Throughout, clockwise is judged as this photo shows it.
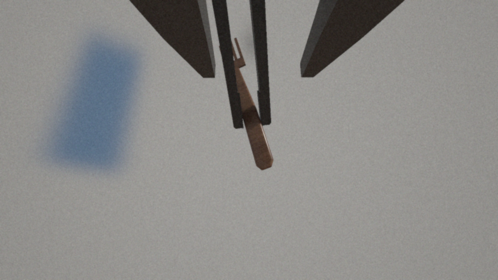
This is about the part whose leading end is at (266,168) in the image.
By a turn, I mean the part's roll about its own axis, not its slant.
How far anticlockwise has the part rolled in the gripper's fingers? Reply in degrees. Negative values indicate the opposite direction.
17
